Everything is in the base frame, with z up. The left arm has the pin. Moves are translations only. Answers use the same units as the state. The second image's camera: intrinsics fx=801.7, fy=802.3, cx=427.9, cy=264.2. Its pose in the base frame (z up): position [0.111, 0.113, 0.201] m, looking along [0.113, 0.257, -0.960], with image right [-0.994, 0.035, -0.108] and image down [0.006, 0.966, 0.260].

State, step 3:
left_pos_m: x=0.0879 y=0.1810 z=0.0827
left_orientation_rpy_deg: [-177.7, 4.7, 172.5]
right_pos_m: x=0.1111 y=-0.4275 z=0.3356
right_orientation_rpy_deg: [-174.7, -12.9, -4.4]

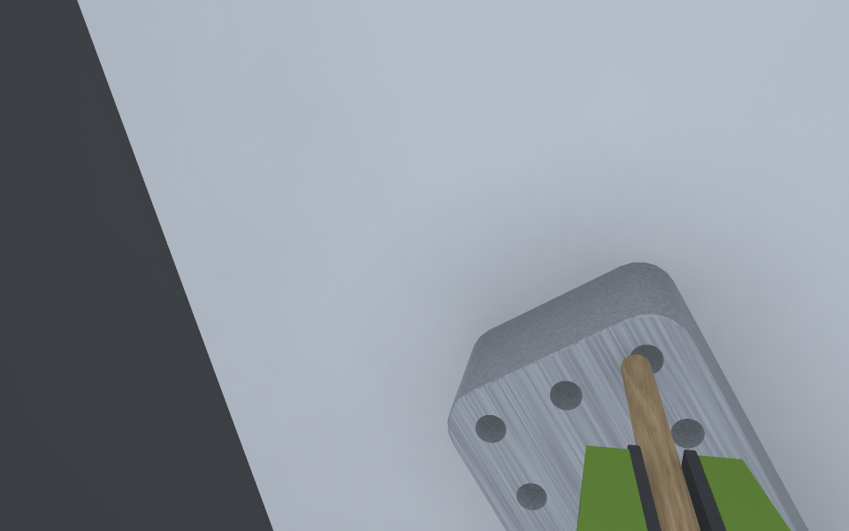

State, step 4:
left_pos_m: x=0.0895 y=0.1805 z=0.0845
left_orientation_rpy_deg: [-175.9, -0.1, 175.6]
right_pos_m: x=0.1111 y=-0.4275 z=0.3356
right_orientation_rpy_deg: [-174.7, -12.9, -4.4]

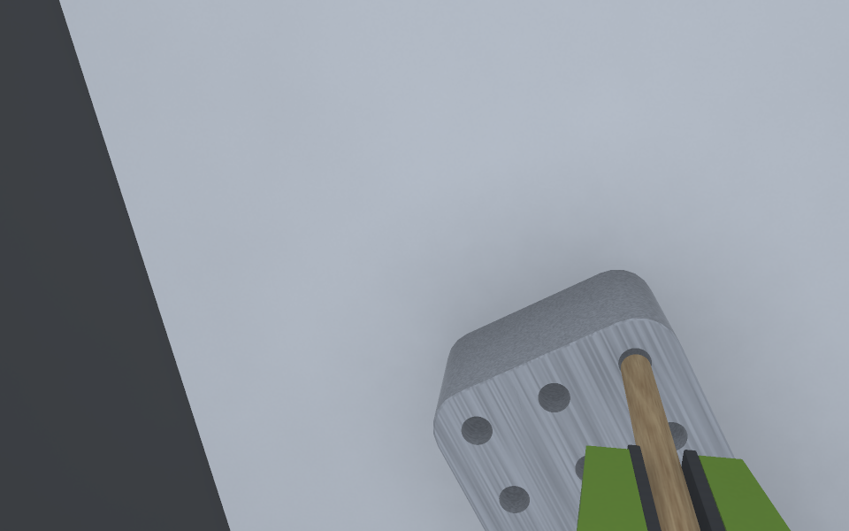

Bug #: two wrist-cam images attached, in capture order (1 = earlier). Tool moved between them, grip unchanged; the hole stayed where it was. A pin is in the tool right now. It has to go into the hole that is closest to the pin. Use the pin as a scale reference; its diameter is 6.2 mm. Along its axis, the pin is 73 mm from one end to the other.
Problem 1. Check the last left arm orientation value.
[-175.9, -0.1, 175.6]
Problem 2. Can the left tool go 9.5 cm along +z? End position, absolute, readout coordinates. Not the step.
x=0.0895 y=0.1805 z=0.1795
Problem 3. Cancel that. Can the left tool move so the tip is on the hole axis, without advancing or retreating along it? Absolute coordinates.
x=0.0893 y=0.1805 z=0.0845
